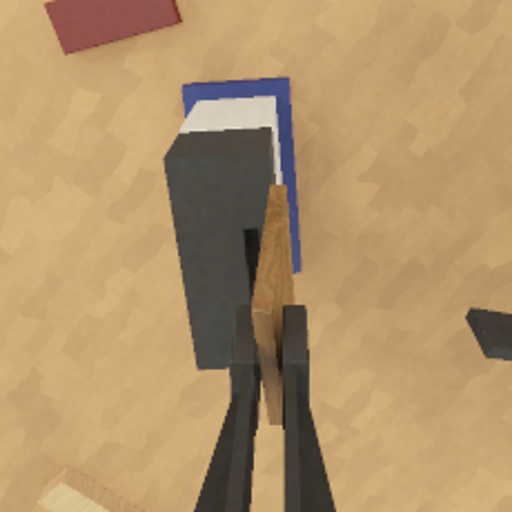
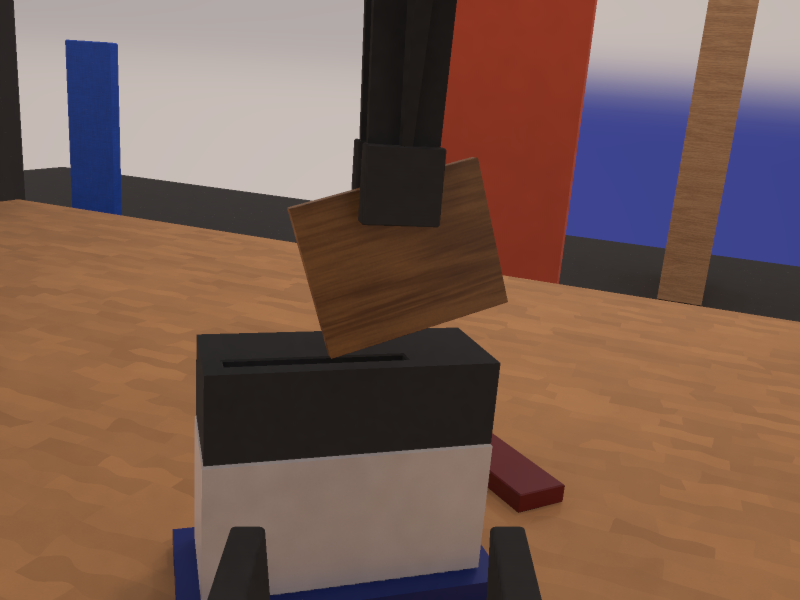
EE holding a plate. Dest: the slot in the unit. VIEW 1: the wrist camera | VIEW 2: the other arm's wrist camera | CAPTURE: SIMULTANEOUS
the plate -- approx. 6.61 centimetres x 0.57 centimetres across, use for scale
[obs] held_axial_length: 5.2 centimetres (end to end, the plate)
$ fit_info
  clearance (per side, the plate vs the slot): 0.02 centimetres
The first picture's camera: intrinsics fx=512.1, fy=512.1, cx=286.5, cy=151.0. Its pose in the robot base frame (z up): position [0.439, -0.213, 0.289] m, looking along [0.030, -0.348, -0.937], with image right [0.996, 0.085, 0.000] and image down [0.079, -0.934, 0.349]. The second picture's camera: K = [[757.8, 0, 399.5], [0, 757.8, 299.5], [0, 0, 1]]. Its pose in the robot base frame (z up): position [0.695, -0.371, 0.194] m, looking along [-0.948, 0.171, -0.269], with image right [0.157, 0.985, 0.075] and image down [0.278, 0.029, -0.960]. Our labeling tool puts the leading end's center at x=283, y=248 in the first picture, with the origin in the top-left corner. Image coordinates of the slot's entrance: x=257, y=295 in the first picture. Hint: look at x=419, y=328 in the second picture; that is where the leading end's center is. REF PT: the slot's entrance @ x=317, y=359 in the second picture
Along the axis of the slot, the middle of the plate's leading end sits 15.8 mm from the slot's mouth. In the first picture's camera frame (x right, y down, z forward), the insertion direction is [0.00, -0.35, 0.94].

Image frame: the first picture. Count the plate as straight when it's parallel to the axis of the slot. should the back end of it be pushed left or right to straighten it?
right
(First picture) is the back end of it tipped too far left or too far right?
left
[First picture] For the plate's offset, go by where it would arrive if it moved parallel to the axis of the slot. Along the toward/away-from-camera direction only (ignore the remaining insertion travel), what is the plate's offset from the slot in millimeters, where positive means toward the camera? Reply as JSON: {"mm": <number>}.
{"mm": 34}
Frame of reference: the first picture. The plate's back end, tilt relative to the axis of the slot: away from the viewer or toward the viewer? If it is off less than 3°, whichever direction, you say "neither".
away
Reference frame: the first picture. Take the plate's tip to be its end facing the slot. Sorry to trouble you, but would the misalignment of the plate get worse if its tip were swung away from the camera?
No
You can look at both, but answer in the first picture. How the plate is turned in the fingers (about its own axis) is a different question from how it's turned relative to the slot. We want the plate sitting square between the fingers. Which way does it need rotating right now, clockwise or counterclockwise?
It needs rotating clockwise, by 3°.
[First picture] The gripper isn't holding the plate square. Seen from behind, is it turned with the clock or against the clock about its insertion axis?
It's turned against the clock.
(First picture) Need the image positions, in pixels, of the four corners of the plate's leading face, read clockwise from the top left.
x=270, y=184, x=286, y=184, x=294, y=300, x=281, y=300
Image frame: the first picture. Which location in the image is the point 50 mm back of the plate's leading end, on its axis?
x=270, y=368
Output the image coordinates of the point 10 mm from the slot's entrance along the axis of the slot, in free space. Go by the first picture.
x=256, y=309
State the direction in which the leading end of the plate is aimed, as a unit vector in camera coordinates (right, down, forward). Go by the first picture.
[0.08, -0.61, 0.79]
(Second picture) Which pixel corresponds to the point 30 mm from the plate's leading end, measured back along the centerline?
x=399, y=246
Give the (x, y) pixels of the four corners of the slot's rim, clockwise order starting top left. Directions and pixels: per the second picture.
x=222, y=360, x=402, y=353, x=407, y=359, x=223, y=366
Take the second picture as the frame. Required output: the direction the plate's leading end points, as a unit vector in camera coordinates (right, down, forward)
[0.23, 0.94, 0.26]
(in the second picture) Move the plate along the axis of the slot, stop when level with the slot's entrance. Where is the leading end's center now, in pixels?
x=415, y=370
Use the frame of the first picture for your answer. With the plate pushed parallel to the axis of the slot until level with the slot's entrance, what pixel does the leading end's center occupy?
x=284, y=228
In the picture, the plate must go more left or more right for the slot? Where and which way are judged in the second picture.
More left
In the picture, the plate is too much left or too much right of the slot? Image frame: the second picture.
Too much right
